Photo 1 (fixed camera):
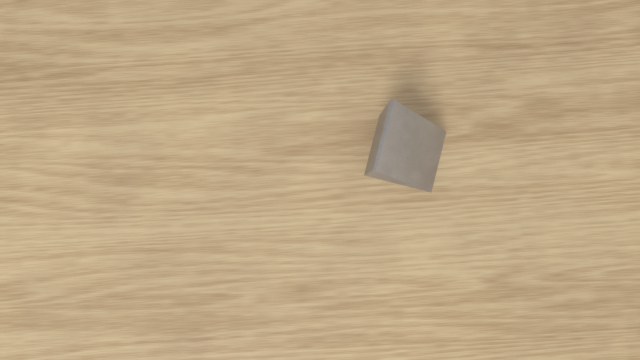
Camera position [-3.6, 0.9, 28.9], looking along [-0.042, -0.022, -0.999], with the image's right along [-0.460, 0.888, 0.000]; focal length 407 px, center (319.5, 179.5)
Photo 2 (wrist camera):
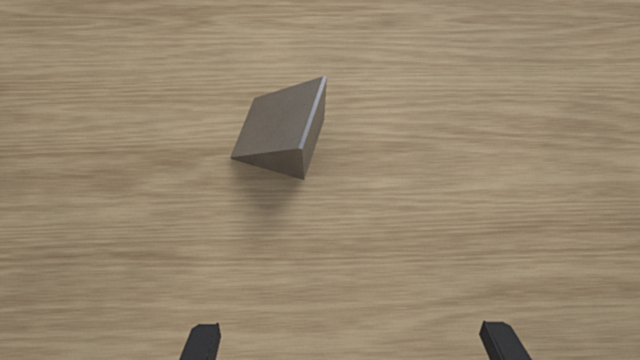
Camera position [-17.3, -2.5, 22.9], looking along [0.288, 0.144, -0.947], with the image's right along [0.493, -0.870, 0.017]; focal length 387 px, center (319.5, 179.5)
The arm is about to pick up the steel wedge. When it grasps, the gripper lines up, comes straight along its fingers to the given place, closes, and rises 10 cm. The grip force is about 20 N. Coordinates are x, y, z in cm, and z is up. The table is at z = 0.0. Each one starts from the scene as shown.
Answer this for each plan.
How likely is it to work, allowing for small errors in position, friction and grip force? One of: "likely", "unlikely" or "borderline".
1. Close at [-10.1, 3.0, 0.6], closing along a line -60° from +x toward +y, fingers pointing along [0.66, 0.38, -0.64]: unlikely
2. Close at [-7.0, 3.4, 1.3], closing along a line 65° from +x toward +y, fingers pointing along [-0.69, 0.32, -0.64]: unlikely
